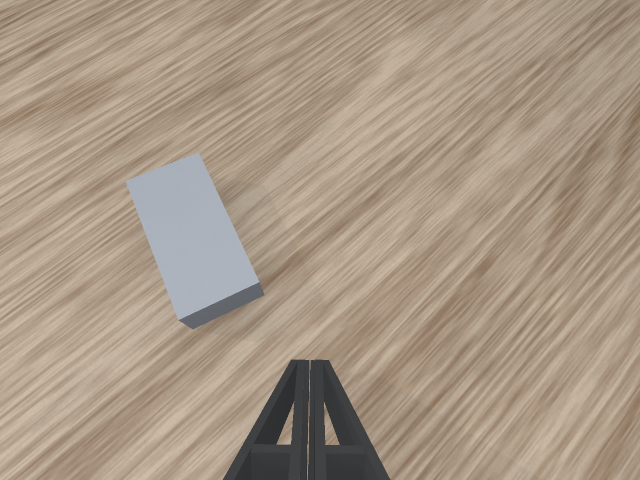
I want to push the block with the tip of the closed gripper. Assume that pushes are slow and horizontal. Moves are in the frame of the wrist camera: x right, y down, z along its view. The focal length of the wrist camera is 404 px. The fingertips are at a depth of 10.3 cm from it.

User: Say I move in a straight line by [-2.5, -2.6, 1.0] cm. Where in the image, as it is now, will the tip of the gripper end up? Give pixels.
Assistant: [222, 269]

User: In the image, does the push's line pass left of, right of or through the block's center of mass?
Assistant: Through it

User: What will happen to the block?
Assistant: It slides along with almost no turn.
